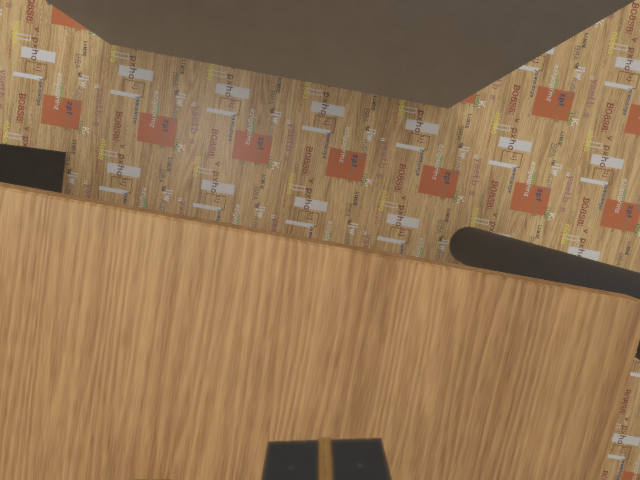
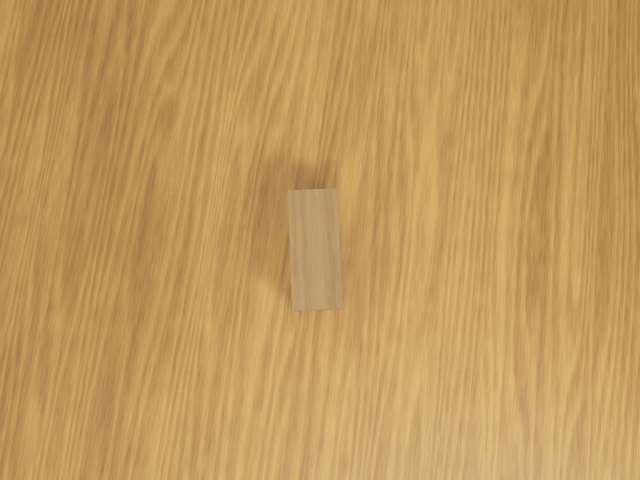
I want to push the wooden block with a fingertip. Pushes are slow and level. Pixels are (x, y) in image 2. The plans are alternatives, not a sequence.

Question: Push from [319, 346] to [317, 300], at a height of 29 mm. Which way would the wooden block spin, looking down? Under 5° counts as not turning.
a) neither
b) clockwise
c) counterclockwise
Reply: a

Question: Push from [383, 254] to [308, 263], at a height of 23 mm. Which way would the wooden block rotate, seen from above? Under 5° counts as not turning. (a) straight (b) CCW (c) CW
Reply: c

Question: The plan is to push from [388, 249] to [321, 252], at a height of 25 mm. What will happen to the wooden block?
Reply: It slides along with almost no turn.
